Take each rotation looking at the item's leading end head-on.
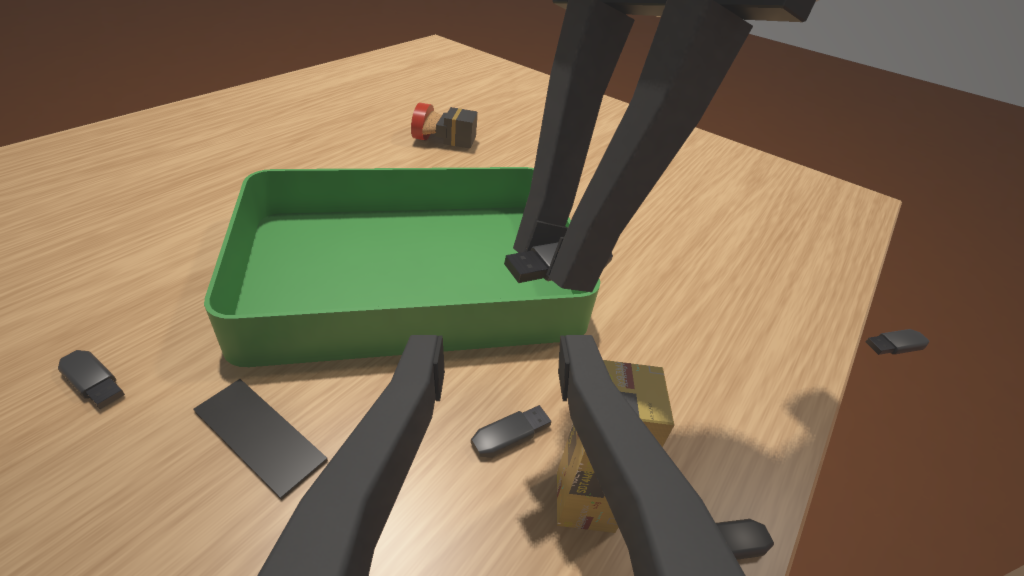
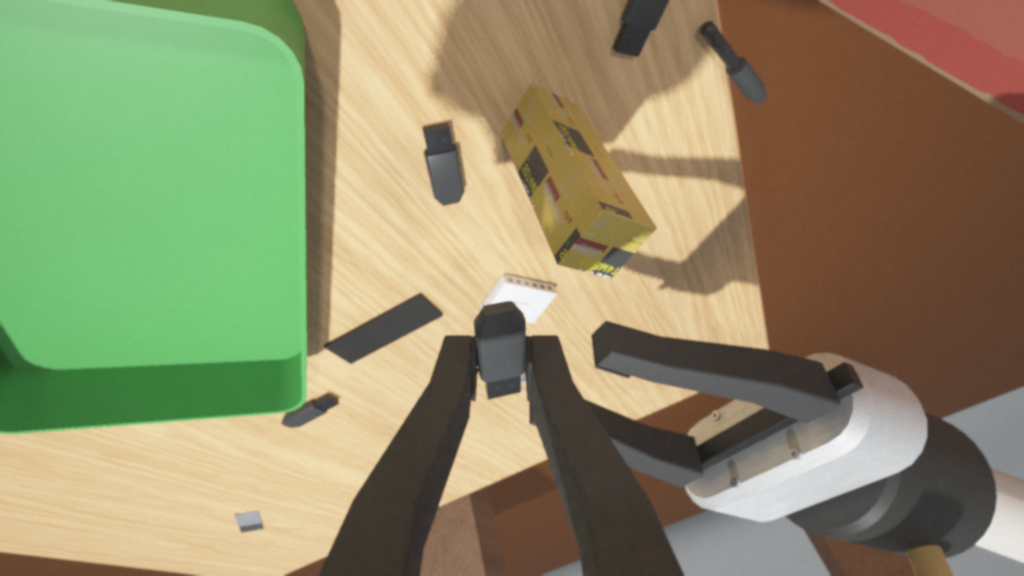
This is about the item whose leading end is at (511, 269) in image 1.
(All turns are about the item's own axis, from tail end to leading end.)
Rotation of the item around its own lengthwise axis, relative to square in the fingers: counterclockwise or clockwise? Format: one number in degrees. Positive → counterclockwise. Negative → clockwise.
-13
